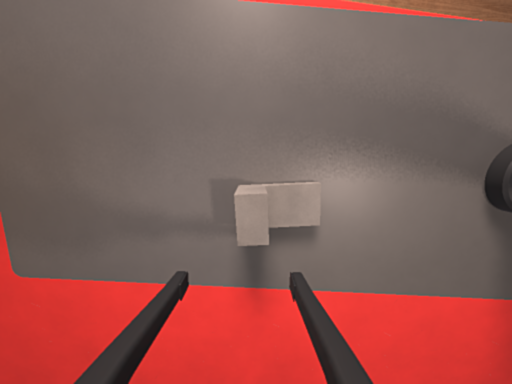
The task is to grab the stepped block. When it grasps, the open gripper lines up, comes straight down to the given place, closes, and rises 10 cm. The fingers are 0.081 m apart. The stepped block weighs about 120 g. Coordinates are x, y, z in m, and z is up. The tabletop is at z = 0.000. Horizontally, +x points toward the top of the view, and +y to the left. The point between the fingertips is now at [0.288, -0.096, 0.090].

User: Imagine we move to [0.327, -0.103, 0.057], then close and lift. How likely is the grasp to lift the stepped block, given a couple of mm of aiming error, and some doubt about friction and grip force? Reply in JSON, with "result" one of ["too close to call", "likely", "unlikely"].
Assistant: {"result": "too close to call"}

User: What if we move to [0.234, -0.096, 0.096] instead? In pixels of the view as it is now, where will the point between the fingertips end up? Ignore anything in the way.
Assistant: [239, 341]

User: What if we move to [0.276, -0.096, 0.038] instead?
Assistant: [243, 259]
